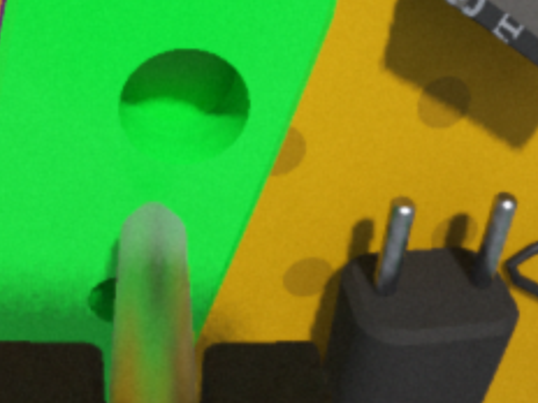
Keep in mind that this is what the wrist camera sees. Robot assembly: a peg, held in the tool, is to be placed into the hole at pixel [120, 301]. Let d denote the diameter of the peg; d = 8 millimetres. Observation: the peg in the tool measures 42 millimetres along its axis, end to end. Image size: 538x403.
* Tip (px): (153, 215)
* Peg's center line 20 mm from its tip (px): (153, 315)
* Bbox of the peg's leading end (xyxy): [136, 201, 169, 228]
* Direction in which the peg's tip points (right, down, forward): [0.00, -0.49, 0.87]
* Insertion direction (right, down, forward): [-0.04, -0.56, 0.82]
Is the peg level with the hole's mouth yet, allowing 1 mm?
No
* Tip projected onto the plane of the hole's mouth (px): (152, 199)
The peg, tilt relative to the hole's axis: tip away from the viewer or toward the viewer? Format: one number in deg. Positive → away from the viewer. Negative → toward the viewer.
+5
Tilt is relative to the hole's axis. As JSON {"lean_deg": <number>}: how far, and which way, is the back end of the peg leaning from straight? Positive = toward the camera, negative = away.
{"lean_deg": 5}
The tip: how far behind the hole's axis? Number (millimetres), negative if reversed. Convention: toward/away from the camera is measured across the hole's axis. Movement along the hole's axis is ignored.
-17.8
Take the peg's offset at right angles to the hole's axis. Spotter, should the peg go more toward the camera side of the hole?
No
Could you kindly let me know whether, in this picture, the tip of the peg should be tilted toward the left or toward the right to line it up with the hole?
The tip should be tilted toward the left.
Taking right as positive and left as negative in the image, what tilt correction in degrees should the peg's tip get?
-2°
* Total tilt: 6 degrees
